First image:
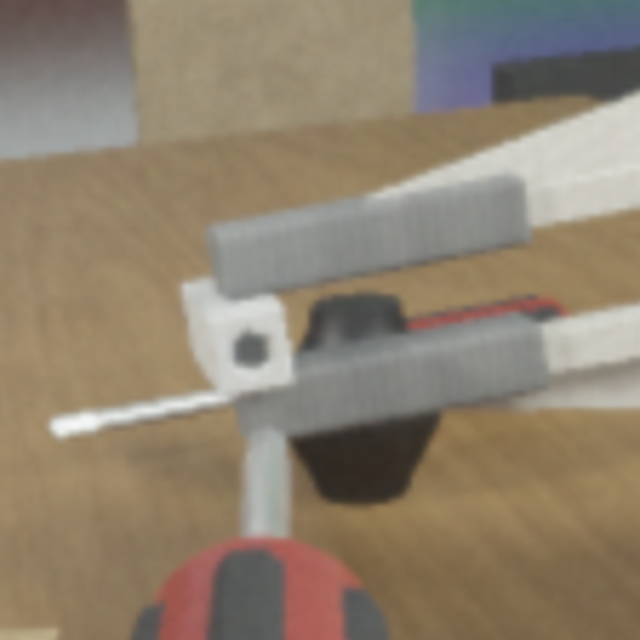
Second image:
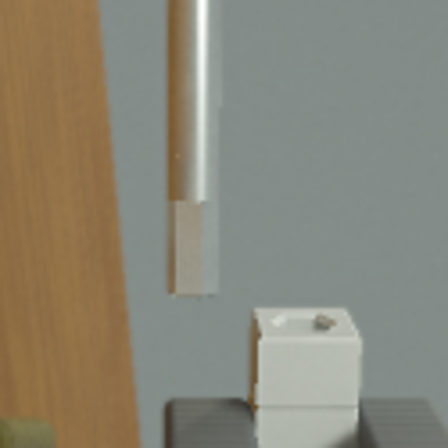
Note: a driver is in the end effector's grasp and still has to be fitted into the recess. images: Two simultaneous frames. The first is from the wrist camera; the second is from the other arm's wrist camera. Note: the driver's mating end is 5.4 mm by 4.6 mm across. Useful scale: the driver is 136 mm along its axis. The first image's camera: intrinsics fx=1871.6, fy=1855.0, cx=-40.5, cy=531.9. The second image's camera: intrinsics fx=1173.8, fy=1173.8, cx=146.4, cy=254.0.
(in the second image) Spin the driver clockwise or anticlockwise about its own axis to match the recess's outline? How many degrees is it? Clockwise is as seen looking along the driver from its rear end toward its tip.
Unclear from this view: somewhere between 5° anticlockwise and 38° anticlockwise. A closer look or another angle would help.
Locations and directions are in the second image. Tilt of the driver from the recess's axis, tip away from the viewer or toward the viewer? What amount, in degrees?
8° toward
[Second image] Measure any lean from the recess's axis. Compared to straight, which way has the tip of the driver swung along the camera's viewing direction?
Toward the camera
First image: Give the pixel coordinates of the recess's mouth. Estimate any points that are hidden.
(251, 352)
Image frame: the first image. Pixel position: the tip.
(266, 444)
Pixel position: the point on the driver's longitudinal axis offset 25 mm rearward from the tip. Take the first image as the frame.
(265, 495)
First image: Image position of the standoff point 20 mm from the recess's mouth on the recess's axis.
(273, 380)
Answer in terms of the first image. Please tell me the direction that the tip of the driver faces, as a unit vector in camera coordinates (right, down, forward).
[0.16, -0.28, 0.95]
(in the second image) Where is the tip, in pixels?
(192, 294)
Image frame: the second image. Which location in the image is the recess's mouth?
(304, 322)
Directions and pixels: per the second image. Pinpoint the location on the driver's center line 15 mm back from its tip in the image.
(193, 150)
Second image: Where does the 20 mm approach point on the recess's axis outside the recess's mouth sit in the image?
(311, 133)
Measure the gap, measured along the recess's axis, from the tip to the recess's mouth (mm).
3
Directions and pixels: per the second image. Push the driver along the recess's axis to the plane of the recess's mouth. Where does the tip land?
(192, 320)
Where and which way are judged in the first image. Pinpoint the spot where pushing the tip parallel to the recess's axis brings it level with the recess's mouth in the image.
(263, 440)
